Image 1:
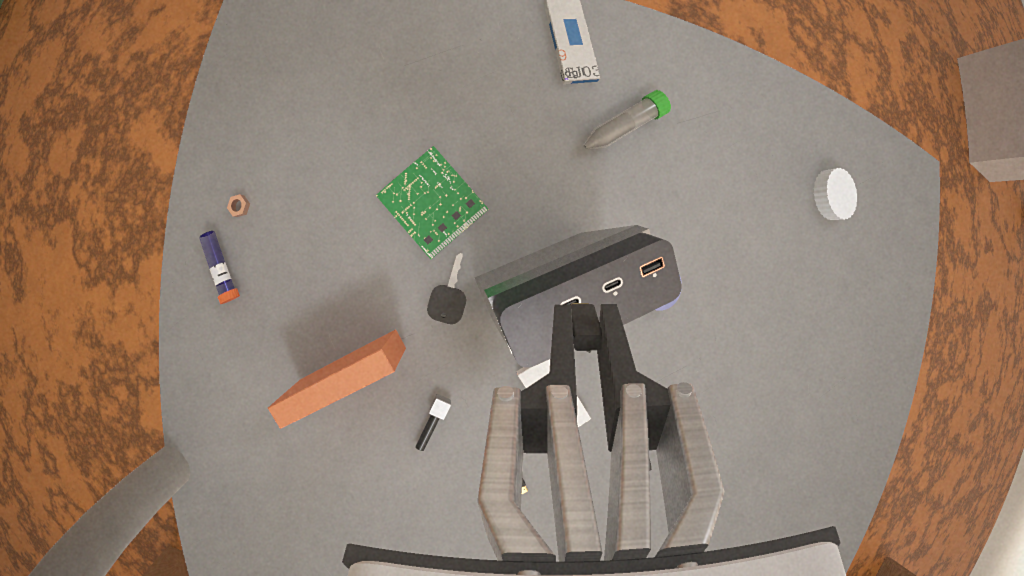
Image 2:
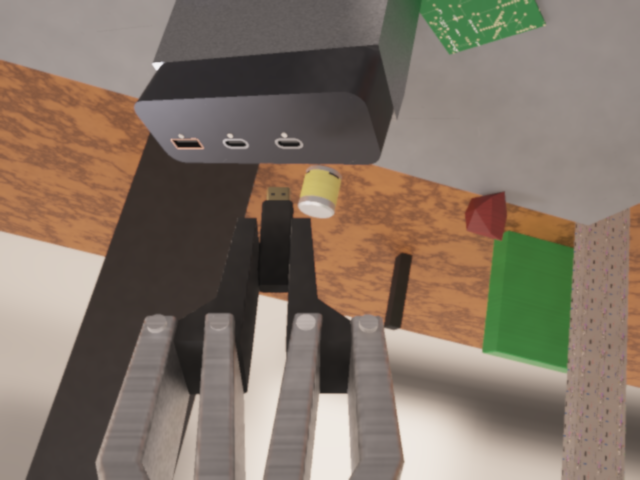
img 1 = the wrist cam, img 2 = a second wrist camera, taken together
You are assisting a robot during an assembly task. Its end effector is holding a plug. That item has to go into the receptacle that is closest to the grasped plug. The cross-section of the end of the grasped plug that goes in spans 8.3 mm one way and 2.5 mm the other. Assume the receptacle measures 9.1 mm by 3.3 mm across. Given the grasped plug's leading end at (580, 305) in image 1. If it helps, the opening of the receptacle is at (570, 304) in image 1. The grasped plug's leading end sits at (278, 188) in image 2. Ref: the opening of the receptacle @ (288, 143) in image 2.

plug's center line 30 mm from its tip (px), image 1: (586, 333)
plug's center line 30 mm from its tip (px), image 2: (275, 264)
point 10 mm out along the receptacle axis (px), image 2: (280, 164)
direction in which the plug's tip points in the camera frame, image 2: [-0.01, -0.86, 0.50]
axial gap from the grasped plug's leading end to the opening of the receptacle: 16.5 mm
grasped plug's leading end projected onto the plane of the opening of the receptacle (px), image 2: (293, 153)
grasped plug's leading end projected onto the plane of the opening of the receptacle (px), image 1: (567, 294)
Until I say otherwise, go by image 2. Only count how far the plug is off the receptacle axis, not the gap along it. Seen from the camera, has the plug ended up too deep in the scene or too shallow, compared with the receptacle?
Too deep
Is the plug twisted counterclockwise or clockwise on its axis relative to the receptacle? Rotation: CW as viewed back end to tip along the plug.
clockwise
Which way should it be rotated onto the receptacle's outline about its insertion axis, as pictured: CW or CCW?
CCW
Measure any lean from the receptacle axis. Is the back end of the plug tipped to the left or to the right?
right
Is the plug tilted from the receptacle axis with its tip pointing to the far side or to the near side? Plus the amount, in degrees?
far side, 5 degrees
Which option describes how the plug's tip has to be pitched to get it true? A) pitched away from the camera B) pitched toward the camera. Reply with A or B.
B
